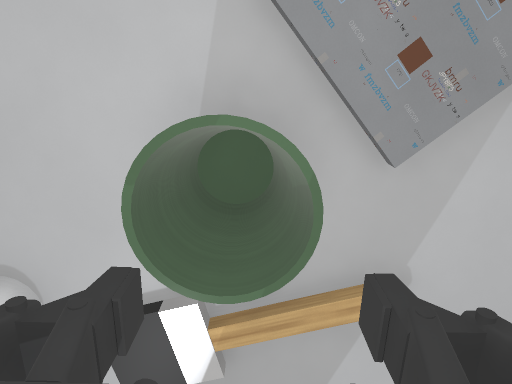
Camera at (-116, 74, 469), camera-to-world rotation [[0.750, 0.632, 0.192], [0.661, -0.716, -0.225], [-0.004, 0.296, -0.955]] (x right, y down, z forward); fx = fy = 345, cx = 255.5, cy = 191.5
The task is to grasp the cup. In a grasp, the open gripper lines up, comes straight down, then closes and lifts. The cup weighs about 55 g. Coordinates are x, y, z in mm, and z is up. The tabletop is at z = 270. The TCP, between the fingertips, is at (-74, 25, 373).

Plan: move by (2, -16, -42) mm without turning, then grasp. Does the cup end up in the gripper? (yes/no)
no

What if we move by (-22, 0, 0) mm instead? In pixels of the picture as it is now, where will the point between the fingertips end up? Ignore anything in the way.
(199, 255)

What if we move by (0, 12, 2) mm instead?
(277, 275)
